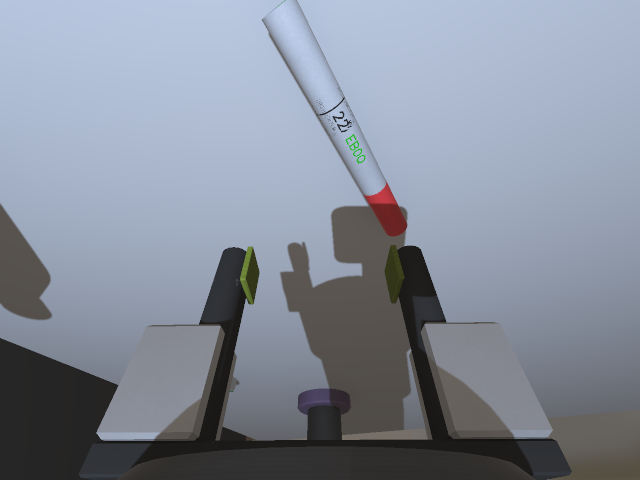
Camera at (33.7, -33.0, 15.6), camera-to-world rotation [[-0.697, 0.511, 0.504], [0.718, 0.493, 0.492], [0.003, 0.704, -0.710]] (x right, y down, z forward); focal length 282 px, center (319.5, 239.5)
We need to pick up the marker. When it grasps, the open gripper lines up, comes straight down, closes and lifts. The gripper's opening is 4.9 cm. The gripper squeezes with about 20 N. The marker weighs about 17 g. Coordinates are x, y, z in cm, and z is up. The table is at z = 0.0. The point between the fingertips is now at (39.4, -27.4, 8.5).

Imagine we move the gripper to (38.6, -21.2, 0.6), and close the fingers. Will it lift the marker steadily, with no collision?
Yes.

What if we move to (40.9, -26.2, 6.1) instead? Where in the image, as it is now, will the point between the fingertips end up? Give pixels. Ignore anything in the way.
(317, 247)

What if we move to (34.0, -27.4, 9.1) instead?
(464, 178)

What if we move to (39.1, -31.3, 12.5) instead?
(194, 309)

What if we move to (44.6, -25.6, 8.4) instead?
(274, 322)

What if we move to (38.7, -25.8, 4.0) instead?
(353, 200)

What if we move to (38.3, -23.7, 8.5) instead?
(402, 287)

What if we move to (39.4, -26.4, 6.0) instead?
(337, 228)

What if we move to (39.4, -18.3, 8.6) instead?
(444, 339)
